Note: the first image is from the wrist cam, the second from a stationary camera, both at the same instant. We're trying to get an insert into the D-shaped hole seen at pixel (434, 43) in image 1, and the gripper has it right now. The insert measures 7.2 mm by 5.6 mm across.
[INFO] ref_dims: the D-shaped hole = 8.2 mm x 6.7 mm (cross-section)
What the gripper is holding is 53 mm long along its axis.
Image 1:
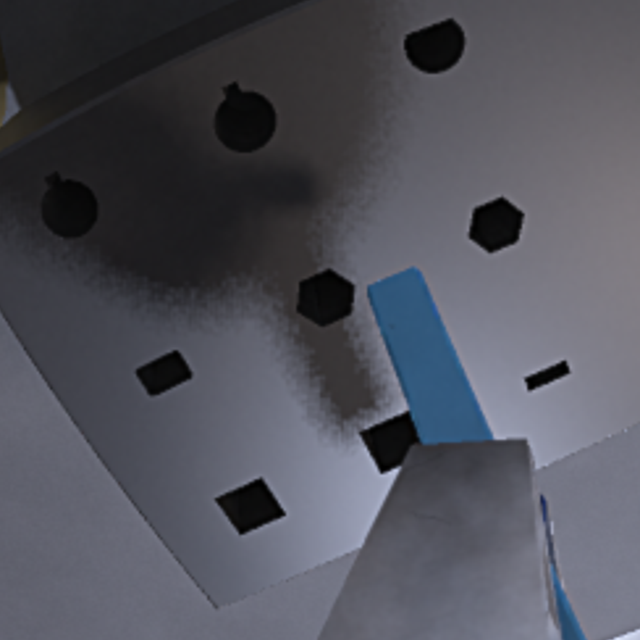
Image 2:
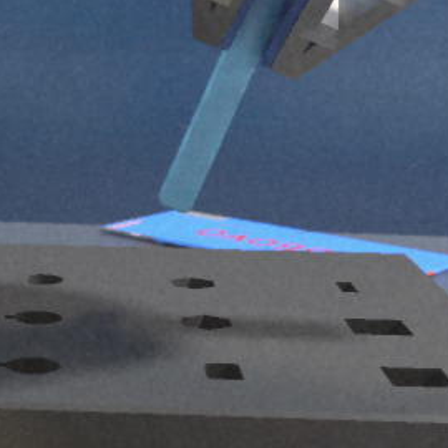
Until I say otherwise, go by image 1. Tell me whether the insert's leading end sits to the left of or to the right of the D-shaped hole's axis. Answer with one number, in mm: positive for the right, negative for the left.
-10.1
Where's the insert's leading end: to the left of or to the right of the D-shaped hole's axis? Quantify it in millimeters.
Left, 10.1 mm
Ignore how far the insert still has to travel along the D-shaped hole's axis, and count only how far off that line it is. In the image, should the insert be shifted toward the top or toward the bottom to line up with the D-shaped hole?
Toward the top
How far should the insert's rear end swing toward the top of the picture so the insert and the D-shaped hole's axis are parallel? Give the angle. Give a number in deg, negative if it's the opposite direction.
20.5
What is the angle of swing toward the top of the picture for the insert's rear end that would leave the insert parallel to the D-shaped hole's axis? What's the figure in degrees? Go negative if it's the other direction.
20.5
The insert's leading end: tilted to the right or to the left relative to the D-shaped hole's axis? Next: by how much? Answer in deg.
Left, 5.1 deg
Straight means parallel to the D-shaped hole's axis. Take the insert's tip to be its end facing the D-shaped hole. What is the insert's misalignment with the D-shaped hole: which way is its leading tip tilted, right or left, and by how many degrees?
Left, 5.1 degrees
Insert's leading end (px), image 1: [394, 283]
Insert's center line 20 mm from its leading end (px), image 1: [446, 412]
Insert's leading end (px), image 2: [169, 205]
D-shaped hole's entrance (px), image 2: [41, 279]
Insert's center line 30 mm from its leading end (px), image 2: [243, 39]
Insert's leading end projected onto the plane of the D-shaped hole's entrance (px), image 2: [164, 305]
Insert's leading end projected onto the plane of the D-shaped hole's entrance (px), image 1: [374, 232]
